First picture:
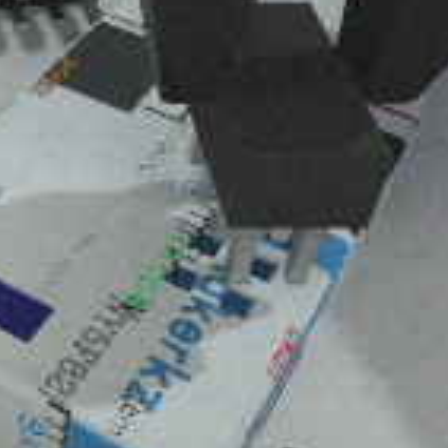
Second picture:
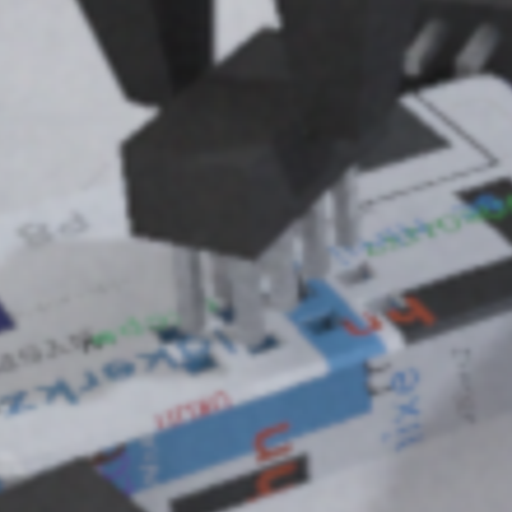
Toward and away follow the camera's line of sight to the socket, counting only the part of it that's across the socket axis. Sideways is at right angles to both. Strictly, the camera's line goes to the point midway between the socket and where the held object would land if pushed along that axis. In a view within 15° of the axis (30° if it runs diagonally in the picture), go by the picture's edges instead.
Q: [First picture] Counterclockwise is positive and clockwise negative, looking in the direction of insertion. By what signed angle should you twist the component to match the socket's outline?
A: -36°
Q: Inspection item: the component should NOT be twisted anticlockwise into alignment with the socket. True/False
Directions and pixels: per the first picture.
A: True
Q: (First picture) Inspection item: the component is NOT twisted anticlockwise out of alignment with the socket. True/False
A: False
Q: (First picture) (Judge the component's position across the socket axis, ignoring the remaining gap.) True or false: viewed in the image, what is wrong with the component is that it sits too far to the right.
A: False
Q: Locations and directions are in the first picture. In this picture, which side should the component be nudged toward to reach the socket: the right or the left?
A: It should be nudged toward the right.
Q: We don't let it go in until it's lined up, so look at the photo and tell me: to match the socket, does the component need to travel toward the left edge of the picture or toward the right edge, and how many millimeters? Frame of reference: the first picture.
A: Toward the right edge, 1.1 mm
